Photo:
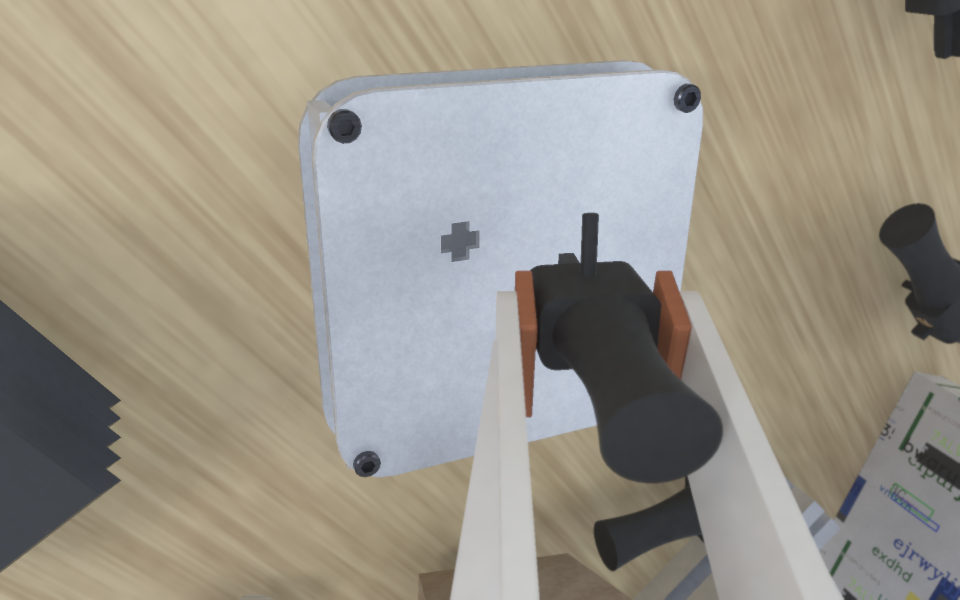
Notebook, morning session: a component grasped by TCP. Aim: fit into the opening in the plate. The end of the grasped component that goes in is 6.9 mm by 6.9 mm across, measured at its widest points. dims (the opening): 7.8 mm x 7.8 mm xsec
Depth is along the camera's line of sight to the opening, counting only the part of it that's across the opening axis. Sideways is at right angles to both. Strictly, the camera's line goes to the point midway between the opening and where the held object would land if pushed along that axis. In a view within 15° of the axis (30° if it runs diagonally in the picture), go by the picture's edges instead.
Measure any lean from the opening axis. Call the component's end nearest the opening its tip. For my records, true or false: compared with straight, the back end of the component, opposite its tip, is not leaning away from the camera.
True

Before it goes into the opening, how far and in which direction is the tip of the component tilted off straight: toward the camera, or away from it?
15° away from the camera

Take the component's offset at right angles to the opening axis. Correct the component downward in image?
Yes

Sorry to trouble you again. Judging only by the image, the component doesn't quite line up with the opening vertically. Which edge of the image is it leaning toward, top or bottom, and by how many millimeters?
Top, 8.4 mm

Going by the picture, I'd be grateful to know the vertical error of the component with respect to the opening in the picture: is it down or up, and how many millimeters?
Up, 8.4 mm

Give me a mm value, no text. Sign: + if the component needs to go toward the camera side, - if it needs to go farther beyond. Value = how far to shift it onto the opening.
9.3
